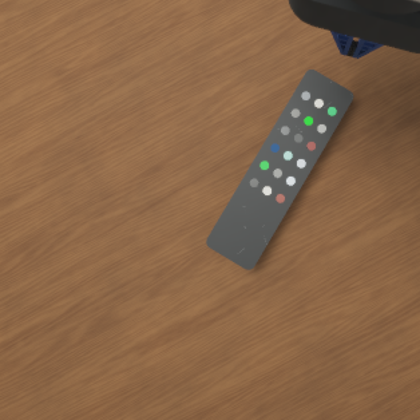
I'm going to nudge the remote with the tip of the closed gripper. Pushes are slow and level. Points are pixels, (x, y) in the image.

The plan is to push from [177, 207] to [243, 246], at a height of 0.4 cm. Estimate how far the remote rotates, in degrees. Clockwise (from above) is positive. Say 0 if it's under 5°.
-19

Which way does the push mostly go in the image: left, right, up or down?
right
